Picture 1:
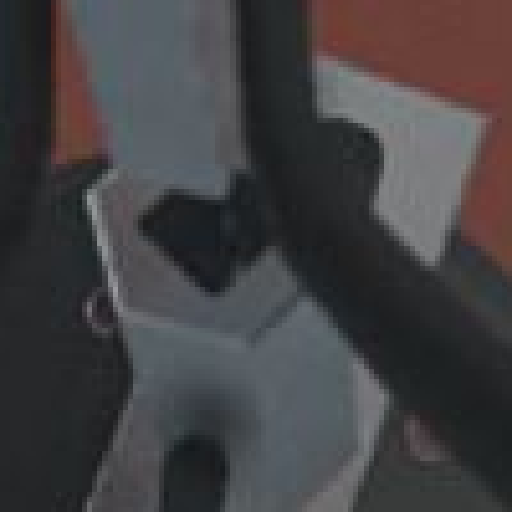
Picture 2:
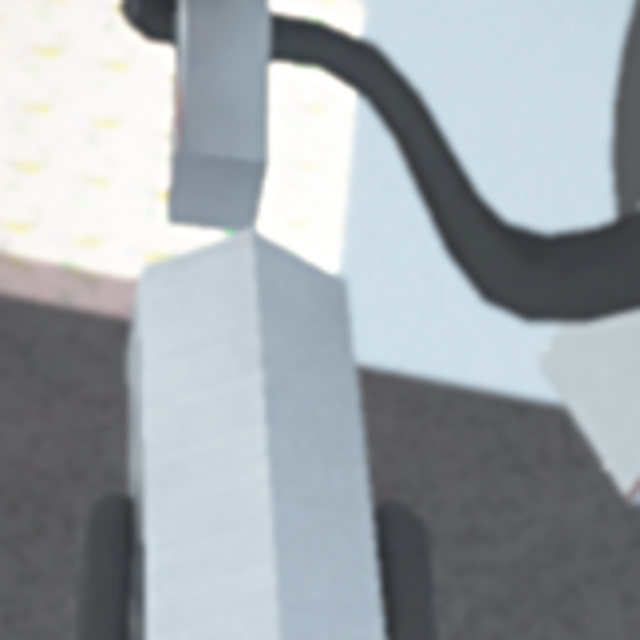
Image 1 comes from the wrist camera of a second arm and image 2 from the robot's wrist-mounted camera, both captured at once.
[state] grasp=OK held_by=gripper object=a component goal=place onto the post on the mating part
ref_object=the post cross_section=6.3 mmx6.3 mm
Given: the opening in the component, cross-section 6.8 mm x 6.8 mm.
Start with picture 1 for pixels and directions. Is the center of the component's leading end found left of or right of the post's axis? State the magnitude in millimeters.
0.7 mm right
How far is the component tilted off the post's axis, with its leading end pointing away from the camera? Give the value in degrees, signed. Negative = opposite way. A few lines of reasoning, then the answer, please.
Leading end at (214, 222)
30 mm back along its center line: (245, 388)
If it were straight, that would be at (241, 360)
The difference has a component of 29.2 px closer to the camera
At about 14.7 px/mm, that's 29.2 / 14.7 = 2.0 mm
Its rear end leans asin(2.0 / 30) = 4° that way, so its leading end points farther from the camera
Answer: 4
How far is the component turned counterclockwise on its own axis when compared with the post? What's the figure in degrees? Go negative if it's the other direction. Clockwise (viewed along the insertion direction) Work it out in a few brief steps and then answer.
Across its leading end, its midline runs from (123, 308) to (302, 139)
Matched to the post, that would run from (181, 339) to (245, 110)
So it's rolled about 31° counterclockwise
Answer: 31
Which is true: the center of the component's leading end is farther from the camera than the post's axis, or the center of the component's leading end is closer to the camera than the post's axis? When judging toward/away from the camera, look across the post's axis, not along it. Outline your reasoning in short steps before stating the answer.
Picture 1: leading end at (214, 222), post at (183, 133)
Picture 2: leading end at (236, 312), post at (216, 194)
Let g be the gap along the axis, d the offset away from picture 1's camera, and s the offset to the right in picture 1
s ≈ 0.7 mm
In picture 1 it looks 5.4 mm out along the axis: 0.34 g - 0.94 d + 0.01 s = 5.4
In picture 2 it looks 7.5 mm out along the axis: 0.63 g - 0.41 d + 0.66 s = 7.5
Solving: g = 9.7 mm, d = -2.2 mm
Answer: closer
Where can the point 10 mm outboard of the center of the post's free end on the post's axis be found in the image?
(195, 191)
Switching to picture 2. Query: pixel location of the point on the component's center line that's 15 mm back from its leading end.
(246, 488)
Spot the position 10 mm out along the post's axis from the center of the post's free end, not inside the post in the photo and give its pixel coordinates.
(213, 295)
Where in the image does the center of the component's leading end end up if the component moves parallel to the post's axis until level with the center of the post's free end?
(238, 215)
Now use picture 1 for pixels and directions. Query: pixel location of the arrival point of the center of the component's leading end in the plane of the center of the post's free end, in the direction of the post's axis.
(203, 168)
